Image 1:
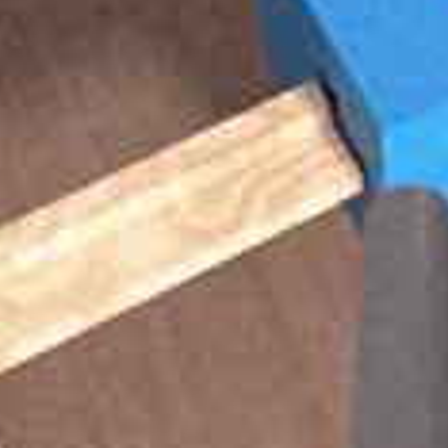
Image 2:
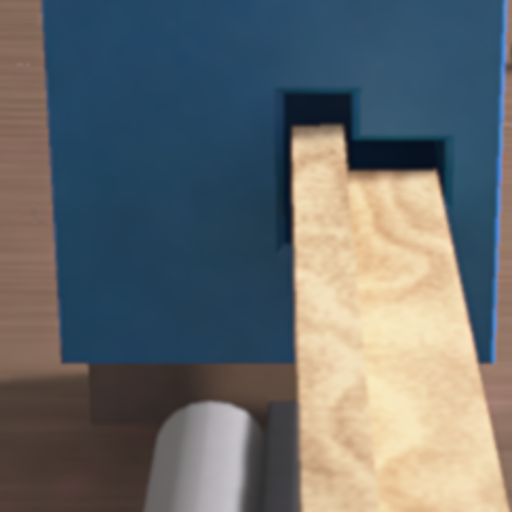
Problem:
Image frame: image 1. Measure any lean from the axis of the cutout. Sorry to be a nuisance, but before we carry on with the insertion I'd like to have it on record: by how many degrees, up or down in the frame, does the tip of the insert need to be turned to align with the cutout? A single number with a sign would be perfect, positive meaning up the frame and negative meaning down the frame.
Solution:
-3°
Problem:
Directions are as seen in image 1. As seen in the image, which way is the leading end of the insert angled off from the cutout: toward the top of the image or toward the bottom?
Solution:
top
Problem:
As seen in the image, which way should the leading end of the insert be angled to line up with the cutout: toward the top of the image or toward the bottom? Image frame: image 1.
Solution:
bottom
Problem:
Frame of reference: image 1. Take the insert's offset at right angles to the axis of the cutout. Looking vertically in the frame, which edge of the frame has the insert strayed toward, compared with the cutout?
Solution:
The bottom edge
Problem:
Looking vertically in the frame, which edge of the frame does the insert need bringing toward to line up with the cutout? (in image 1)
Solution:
The top edge
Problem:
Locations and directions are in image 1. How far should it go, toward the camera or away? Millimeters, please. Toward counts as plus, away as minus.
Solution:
+1.7 mm
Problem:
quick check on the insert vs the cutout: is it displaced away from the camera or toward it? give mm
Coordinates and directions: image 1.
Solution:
away from the camera, 1.7 mm
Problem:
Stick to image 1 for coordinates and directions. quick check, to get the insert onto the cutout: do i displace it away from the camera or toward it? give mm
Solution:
toward the camera, 1.7 mm
